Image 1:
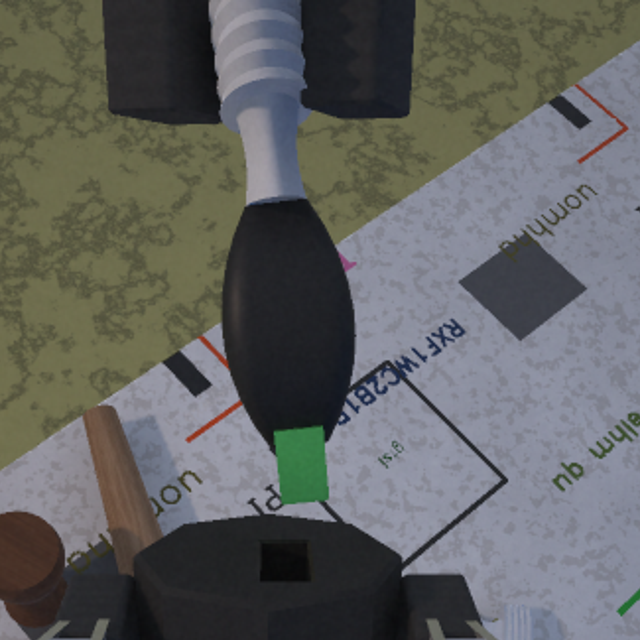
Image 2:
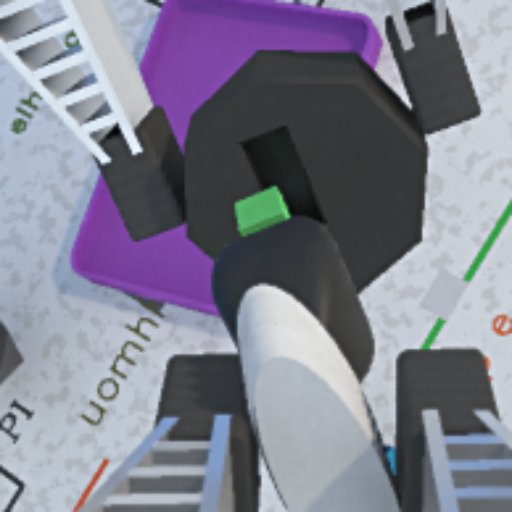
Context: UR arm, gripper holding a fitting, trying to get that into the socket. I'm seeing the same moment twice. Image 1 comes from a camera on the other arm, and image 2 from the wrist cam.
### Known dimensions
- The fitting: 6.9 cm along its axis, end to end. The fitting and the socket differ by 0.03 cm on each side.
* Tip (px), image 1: (303, 490)
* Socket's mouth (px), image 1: (284, 559)
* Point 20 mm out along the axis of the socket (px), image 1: (285, 436)
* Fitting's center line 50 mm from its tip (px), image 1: (271, 152)
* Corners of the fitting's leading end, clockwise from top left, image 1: (281, 482), (322, 478), (328, 500), (282, 505)
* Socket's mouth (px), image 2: (283, 184)
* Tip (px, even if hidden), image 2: (275, 237)
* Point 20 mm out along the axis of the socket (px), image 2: (281, 232)
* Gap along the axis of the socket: 10.1 mm
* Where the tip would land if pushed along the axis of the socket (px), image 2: (276, 213)
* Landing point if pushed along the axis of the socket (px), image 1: (302, 549)
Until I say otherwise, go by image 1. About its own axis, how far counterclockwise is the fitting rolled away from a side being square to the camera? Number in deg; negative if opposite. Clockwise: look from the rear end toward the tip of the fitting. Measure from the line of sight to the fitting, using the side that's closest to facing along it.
+0.8
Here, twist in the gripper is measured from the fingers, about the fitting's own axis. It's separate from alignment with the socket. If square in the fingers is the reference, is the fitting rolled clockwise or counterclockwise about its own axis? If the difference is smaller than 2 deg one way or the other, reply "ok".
Counterclockwise
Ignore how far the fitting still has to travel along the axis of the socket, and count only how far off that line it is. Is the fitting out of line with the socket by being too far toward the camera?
No
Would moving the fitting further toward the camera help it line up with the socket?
Yes
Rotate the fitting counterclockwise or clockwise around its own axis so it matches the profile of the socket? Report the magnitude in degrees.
0.0 deg
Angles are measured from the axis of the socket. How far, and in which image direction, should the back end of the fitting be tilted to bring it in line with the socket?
6.2° to the right
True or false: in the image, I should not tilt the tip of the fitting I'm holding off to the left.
False
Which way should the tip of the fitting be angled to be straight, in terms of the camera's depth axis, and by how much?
Away from the camera, 3.7°
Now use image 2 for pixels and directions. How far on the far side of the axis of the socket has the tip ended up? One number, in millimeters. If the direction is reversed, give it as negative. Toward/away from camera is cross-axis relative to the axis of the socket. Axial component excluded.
+5.3
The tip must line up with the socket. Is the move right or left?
Right
